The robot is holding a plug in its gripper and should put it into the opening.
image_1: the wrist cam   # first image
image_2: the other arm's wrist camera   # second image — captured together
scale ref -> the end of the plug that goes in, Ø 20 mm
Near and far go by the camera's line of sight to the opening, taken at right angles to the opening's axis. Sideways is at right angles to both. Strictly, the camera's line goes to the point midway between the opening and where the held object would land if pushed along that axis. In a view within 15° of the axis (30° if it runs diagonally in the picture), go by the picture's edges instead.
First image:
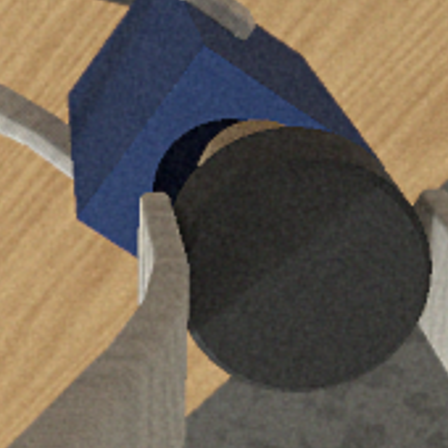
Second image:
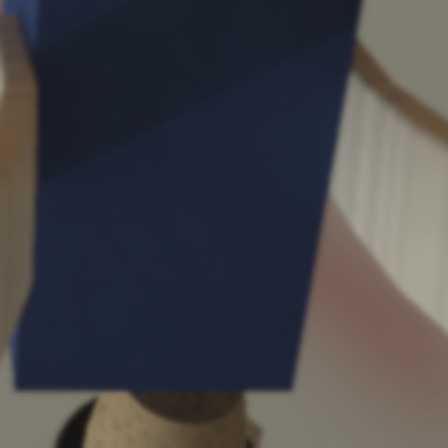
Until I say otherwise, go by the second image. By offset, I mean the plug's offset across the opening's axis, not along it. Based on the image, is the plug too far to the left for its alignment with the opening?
No

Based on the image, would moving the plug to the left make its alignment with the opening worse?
No
